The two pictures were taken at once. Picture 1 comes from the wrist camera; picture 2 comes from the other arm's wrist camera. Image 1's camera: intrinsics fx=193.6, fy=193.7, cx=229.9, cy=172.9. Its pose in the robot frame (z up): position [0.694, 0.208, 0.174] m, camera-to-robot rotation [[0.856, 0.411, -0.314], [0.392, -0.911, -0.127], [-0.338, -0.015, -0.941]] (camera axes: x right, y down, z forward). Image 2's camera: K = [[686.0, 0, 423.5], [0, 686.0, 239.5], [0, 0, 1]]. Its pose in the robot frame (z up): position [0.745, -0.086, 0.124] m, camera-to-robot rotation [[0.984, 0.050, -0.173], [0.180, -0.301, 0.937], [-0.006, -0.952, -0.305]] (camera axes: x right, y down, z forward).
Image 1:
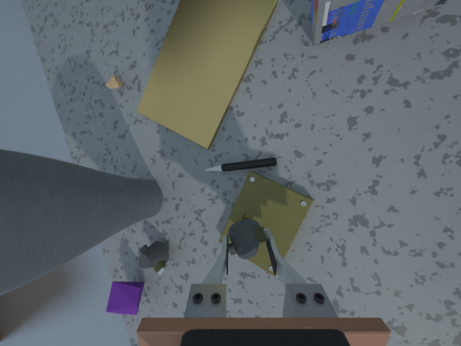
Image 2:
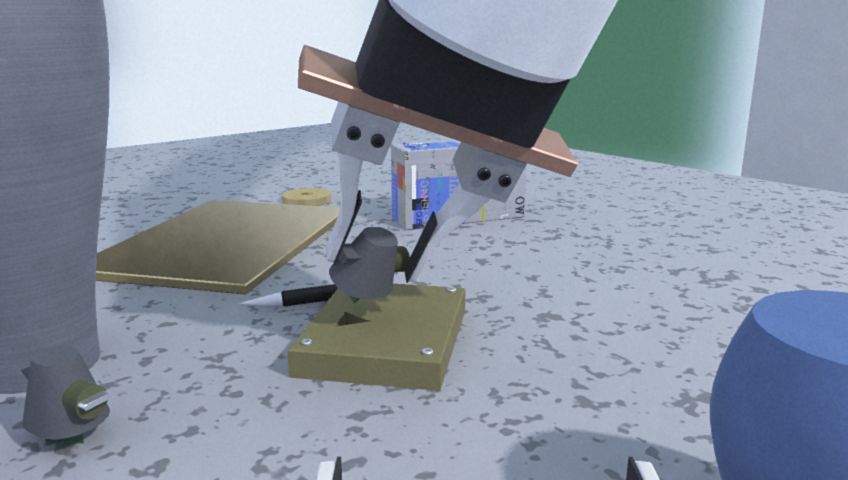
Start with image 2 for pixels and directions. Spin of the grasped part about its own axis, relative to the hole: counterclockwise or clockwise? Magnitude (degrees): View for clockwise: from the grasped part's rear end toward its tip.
Counterclockwise, 45°
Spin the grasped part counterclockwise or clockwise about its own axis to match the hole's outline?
Clockwise
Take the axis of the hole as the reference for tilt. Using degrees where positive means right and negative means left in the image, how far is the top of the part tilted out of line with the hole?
21°
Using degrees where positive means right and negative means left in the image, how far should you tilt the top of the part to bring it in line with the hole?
-21°
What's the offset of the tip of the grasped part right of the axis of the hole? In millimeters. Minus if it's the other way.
2
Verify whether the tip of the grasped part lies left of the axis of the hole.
No
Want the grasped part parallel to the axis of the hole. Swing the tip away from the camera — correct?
No
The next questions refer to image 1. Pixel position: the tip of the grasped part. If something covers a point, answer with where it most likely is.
[244, 226]
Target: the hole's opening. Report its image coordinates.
[245, 222]
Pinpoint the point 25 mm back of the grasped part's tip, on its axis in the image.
[246, 248]
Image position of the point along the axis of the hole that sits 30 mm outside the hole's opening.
[234, 231]
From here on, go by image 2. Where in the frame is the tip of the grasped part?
[354, 293]
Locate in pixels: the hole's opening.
[350, 319]
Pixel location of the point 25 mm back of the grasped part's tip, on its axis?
[377, 243]
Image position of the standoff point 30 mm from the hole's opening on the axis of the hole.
[347, 247]
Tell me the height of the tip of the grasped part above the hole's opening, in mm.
11 mm
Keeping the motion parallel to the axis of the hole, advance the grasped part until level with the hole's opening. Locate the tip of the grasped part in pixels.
[355, 320]
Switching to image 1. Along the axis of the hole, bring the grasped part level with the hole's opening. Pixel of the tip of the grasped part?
[247, 223]
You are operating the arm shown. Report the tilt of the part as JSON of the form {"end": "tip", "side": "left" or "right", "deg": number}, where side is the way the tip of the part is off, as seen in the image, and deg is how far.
{"end": "tip", "side": "left", "deg": 19}
